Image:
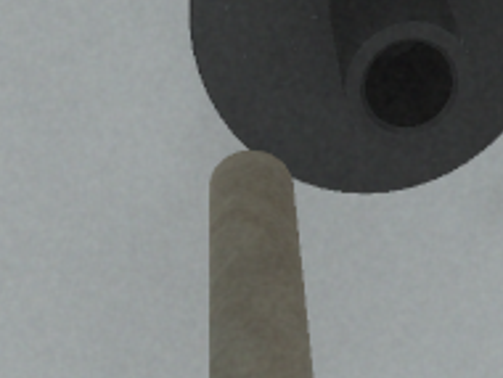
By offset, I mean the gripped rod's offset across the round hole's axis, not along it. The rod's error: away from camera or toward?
Away from the camera.

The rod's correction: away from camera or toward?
Toward the camera.

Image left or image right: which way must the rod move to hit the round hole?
Image right

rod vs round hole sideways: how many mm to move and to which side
34.6 mm, right
